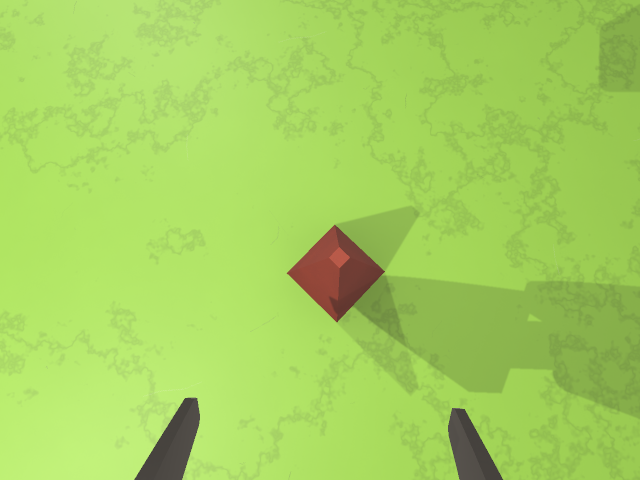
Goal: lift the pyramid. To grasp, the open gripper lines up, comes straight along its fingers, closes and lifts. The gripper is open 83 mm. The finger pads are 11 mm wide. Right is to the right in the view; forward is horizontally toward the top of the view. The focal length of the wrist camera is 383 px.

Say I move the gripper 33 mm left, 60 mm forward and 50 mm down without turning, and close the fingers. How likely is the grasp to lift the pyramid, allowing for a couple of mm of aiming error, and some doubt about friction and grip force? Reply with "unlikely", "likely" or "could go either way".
unlikely

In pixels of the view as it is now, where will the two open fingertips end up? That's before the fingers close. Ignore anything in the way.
[172, 252] and [342, 257]

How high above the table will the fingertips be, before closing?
42 mm
